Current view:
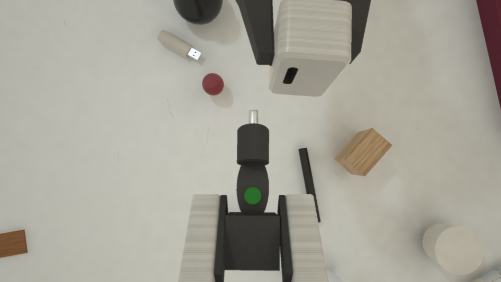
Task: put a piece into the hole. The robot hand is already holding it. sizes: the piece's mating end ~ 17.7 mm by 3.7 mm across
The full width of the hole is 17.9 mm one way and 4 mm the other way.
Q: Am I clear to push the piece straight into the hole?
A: No. Swing the piece's tail end 3 deg left, pivoting on its leading end. Turn it 2 deg clockwise, as seen from its tail end. Shift the piece 13.6 mm right and 2.3 mm toward the camera. Then guide it straight in.
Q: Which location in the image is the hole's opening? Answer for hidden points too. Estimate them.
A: x=290, y=76
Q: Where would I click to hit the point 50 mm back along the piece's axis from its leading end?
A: x=252, y=246
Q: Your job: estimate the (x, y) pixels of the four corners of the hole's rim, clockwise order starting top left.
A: x=288, y=67, x=299, y=67, x=291, y=84, x=282, y=83
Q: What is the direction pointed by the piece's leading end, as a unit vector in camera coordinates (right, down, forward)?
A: [0.01, -0.99, 0.16]
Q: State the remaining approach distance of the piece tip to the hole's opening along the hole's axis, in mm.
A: 15.8 mm
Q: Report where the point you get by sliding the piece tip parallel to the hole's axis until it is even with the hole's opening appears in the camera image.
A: x=255, y=76
